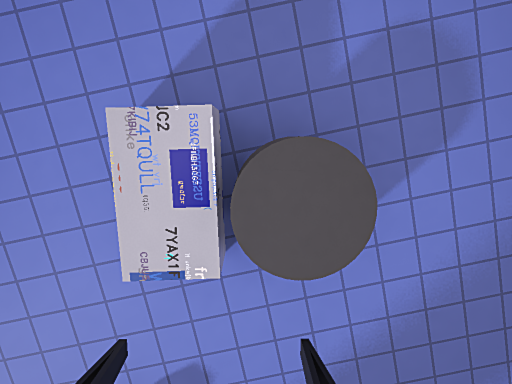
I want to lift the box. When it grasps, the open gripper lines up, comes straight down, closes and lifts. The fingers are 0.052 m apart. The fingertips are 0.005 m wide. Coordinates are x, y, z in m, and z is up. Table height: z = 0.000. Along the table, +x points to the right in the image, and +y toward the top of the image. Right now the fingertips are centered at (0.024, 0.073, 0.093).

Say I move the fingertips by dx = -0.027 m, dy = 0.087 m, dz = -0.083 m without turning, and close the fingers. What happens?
The fingers miss it, and close on air.
